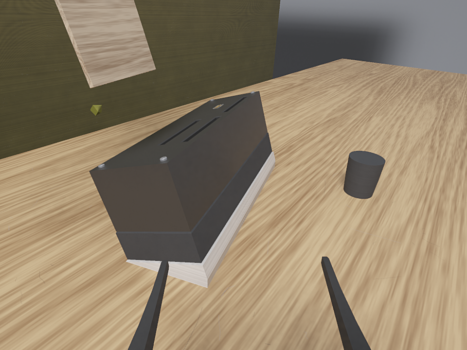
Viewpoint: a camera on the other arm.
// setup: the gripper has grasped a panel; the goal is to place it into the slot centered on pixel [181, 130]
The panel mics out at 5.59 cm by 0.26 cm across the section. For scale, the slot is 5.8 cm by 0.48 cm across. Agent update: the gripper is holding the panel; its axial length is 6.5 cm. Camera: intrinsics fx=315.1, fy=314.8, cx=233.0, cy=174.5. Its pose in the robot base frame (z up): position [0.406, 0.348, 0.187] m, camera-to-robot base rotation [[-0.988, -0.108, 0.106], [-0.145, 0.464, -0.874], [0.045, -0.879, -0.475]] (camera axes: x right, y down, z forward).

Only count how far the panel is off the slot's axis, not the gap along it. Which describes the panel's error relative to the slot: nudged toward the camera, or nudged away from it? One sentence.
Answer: It's nudged toward the camera.
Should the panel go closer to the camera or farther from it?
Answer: Farther
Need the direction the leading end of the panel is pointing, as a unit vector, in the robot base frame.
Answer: [-0.29, 0.05, -0.96]
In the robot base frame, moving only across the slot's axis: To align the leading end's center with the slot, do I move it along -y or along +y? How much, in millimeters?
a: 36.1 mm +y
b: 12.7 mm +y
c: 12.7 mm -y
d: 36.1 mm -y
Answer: d
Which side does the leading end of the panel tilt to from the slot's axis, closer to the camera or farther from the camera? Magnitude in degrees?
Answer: 0 degrees
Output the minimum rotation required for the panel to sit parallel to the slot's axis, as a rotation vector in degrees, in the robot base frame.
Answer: [0, 0, 0]
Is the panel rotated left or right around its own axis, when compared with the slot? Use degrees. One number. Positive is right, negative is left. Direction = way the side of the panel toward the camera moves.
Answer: -2
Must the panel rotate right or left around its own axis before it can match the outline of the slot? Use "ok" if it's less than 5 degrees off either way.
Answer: ok
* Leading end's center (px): (127, 77)
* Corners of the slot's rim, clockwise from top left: (158, 145), (196, 120), (201, 119), (163, 144)
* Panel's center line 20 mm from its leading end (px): (114, 41)
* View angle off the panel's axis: 89 degrees
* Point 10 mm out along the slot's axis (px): (177, 117)
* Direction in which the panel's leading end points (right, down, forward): [0.23, 0.90, 0.38]
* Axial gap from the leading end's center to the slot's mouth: 45.4 mm
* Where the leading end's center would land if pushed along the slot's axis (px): (152, 149)
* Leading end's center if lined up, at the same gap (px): (162, 67)
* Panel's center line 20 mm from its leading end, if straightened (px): (114, 41)
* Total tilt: 0 degrees
